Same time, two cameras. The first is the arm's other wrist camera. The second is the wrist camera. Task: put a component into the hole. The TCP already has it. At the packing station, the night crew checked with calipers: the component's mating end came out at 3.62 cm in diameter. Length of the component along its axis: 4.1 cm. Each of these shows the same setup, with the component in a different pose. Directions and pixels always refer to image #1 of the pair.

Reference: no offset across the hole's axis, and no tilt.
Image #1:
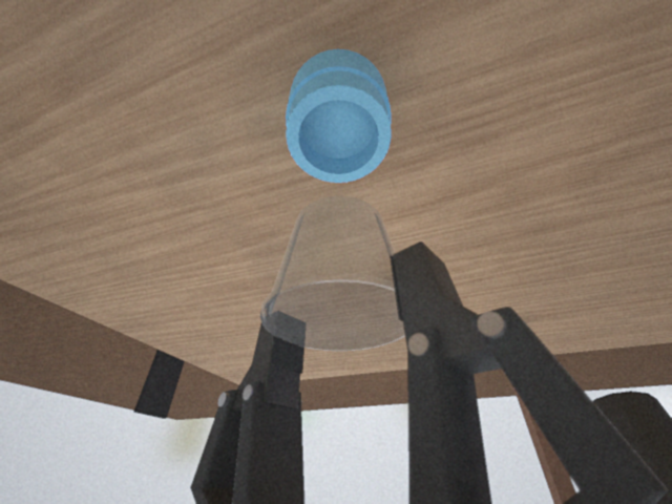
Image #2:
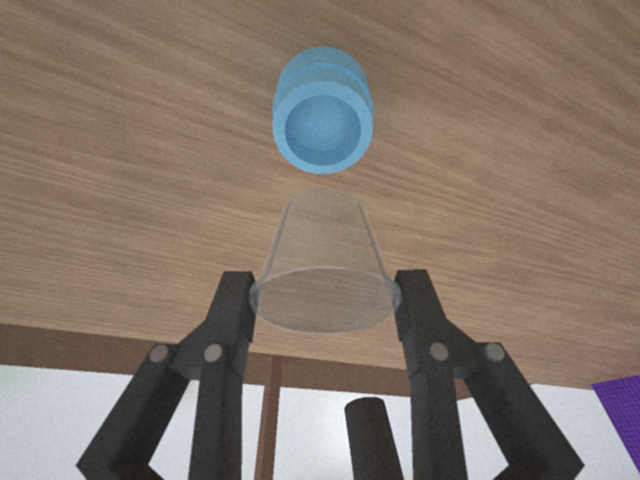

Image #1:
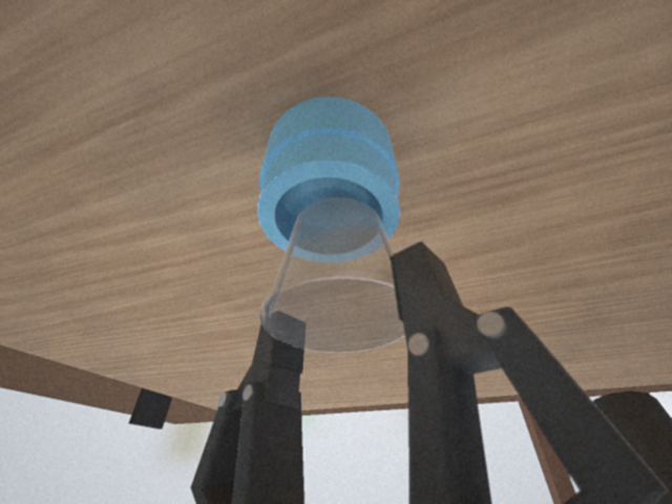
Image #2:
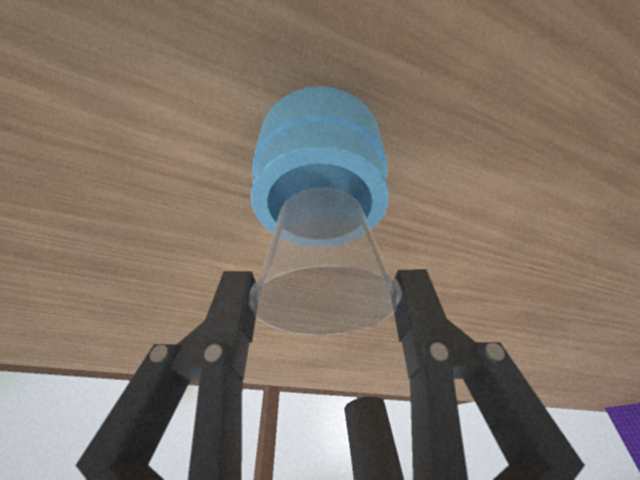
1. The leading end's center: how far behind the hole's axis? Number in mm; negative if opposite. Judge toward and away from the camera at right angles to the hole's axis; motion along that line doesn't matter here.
3.4

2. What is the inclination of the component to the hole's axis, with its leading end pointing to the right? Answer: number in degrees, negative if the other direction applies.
-1
